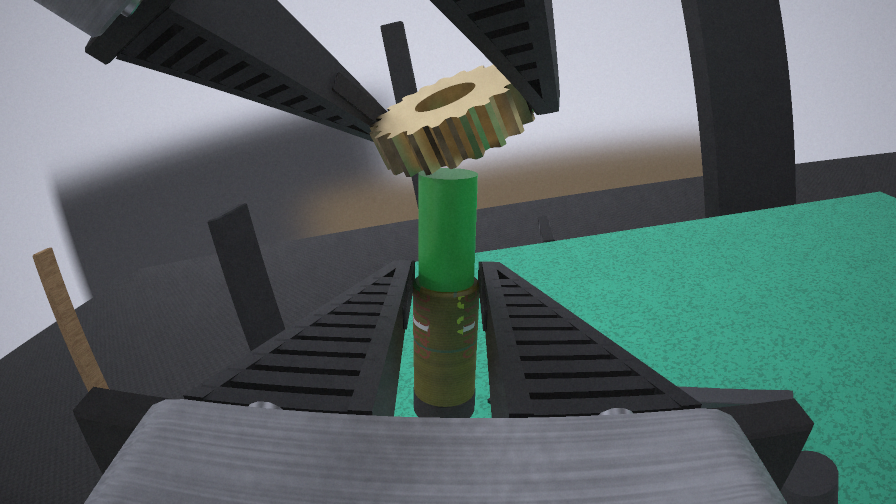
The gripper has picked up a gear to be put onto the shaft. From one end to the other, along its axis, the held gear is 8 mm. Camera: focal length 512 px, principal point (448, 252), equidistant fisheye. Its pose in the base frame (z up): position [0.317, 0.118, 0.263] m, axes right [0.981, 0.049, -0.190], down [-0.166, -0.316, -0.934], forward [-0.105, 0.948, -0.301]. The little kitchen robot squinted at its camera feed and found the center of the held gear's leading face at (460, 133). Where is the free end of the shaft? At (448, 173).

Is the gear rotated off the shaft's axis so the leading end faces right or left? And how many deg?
right, 23 degrees

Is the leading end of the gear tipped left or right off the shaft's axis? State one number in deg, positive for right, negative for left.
23

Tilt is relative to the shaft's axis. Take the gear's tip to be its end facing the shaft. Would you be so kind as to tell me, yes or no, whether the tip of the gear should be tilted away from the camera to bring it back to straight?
No

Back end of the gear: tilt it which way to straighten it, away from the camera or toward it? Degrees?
Away from the camera, 14°

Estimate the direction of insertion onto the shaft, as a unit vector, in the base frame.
[-0.21, 0.03, -0.98]

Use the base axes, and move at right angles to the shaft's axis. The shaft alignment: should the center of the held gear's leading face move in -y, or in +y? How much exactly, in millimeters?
-y, 4.5 mm

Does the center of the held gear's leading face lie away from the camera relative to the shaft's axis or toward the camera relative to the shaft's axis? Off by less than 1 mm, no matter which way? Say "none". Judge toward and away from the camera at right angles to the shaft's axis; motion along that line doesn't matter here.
away

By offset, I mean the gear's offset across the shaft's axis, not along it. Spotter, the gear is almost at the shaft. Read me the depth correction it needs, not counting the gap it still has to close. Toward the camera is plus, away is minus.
+4.4 mm

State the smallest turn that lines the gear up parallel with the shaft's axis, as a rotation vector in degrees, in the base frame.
[-13, 23, 3]

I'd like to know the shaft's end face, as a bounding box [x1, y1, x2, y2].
[418, 167, 477, 179]

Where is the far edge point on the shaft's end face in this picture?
(448, 167)

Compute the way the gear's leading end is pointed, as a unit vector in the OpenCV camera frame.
[0.38, 0.77, 0.51]

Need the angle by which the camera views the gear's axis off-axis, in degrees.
71 degrees

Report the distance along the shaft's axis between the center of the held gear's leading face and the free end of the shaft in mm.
7.1 mm

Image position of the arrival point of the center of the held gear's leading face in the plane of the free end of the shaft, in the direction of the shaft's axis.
(459, 169)
